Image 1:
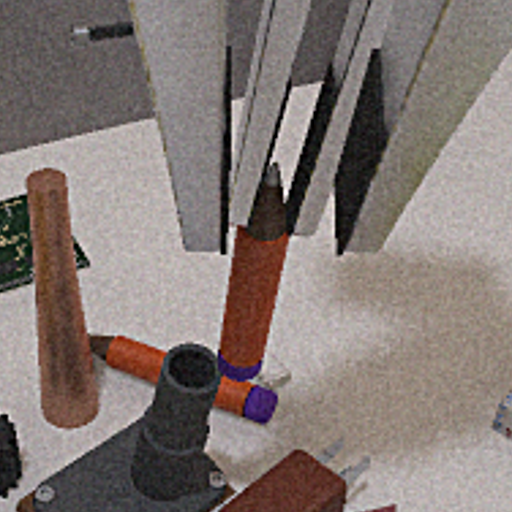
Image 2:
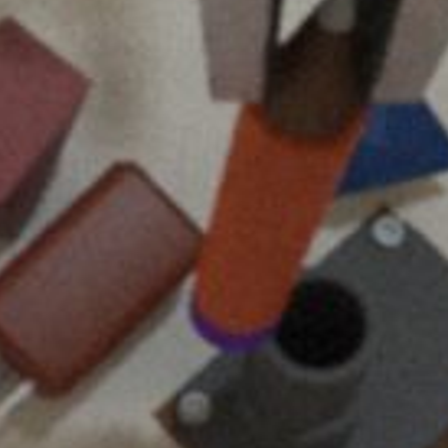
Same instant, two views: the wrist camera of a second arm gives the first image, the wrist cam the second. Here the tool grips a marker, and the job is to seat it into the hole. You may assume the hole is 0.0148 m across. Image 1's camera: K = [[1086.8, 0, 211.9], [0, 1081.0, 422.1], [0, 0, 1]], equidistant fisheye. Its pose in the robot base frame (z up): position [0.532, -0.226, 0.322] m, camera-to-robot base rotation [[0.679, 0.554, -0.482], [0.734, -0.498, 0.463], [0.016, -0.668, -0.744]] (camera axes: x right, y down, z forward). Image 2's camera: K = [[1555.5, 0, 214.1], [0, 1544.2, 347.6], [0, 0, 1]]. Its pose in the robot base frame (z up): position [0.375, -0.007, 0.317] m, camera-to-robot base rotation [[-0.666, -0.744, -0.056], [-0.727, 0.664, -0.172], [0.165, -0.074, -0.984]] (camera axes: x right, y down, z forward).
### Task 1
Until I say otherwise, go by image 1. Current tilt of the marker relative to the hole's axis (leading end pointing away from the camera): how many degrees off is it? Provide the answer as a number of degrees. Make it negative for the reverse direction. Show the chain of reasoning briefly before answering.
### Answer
If it were straight, the marker would be seen about 36° from end-on
It's seen about 31° from end-on
Its back end leans 36 - 31 = 5° towards the camera, so its leading end points away from the camera
Final answer: 5

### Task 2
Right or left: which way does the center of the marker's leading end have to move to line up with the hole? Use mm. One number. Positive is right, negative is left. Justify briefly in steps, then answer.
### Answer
Leading end at (239, 363), hole at (192, 368)
Gap along the axis ≈ 6.0 mm
Pushed straight in, it lands at (235, 374)
Its miss has a component of 42.4 px right
Scale that way ≈ 3.17 px/mm
Offset = 42.4 / 3.17 = 13.4 mm
Final answer: -13.4

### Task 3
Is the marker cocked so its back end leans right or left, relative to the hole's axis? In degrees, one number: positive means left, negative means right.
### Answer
5
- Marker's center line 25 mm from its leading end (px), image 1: (247, 320)
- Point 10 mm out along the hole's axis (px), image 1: (198, 350)
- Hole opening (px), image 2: (319, 323)
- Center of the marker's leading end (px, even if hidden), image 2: (232, 311)
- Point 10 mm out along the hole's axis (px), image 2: (323, 306)
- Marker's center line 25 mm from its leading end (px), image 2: (253, 250)
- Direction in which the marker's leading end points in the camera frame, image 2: [-0.11, 0.32, 0.94]
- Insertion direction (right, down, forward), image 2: [0.00, 0.25, 0.97]
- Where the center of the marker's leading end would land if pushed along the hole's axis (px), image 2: (232, 321)
